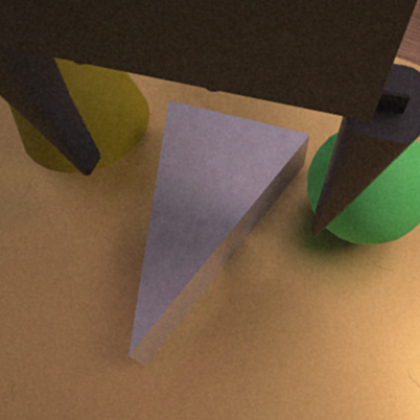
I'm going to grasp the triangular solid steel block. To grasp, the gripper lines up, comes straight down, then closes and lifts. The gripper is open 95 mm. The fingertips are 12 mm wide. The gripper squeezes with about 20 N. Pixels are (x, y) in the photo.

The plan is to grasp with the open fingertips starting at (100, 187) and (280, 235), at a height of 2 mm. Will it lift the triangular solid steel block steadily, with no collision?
Yes
